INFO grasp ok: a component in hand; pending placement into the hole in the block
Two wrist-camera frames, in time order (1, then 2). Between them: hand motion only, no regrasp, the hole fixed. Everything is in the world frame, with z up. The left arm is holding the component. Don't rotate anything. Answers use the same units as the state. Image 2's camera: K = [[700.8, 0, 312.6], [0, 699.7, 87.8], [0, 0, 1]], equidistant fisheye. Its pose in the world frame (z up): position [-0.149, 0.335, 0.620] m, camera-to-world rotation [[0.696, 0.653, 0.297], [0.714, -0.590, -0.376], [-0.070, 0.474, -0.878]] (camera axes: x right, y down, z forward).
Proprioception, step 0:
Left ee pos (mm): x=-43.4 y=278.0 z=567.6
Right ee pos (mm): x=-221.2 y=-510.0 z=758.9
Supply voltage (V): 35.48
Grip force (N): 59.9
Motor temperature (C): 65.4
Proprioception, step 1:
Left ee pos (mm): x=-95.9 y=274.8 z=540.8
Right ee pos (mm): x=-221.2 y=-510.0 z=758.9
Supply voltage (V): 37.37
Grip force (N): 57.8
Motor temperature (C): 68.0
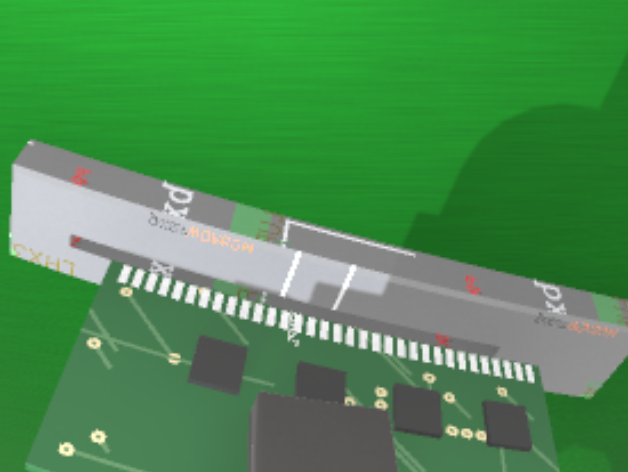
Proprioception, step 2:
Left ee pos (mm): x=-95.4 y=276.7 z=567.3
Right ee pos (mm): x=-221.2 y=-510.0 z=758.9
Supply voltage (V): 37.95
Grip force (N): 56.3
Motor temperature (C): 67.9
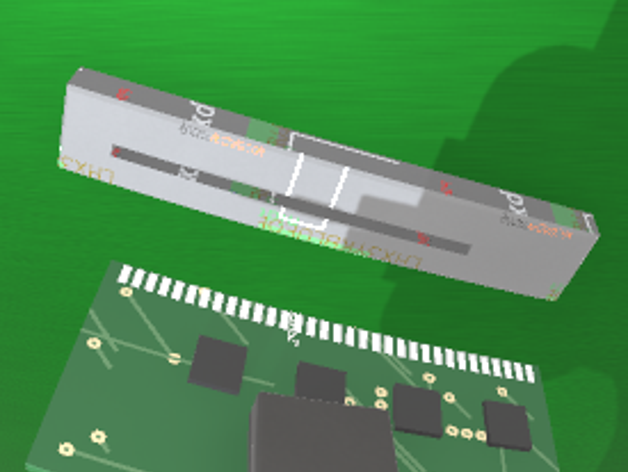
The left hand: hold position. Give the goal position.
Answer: x=-95.4 y=276.7 z=567.3
